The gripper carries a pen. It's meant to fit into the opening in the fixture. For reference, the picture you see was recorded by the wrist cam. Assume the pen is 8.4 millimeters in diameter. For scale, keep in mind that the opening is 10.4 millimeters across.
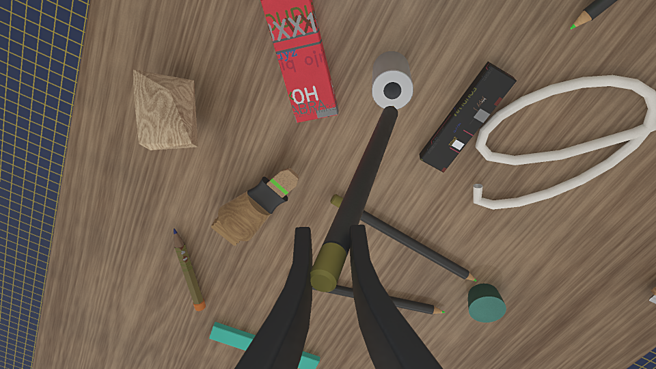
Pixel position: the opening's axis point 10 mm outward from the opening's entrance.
(392, 96)
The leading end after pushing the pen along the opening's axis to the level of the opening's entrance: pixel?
(392, 95)
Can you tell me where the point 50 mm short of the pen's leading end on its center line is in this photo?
(377, 144)
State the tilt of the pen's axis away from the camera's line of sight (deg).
21°
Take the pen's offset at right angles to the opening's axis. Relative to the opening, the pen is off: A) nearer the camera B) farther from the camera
B
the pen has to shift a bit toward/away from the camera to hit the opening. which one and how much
toward, 3 mm
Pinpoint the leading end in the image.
(393, 106)
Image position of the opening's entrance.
(392, 90)
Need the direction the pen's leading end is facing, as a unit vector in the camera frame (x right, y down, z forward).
[0.26, -0.49, 0.83]
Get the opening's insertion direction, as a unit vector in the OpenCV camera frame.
[0.10, -0.50, 0.86]
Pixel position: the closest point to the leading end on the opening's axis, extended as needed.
(393, 101)
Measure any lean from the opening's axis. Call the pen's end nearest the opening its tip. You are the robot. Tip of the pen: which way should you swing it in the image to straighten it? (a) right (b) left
b
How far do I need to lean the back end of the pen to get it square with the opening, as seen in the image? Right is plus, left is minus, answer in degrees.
9°
